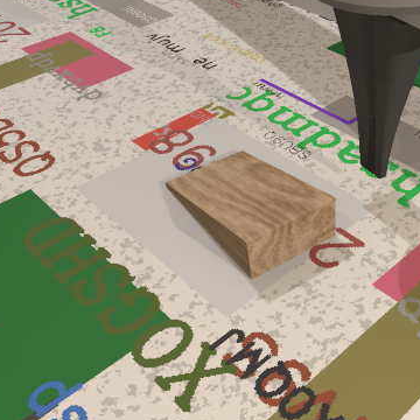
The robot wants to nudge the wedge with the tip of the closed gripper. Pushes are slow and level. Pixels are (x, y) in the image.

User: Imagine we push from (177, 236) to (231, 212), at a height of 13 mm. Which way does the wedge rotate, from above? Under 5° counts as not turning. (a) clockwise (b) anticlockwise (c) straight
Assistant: c

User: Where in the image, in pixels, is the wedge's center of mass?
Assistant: (256, 209)

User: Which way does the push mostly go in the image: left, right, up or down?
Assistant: right
